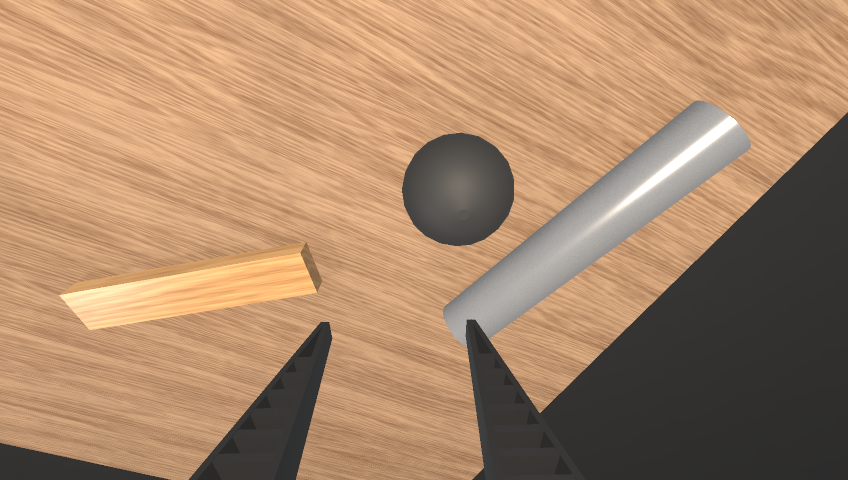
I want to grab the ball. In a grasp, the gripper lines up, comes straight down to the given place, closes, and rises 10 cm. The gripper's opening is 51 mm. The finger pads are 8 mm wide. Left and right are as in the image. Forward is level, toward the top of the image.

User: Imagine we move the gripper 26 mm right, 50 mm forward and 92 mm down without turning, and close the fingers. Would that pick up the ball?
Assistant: No.

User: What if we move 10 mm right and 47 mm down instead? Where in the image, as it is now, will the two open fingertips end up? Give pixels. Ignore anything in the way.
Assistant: (372, 261) and (476, 259)

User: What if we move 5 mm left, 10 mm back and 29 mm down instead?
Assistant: (336, 302) and (447, 300)
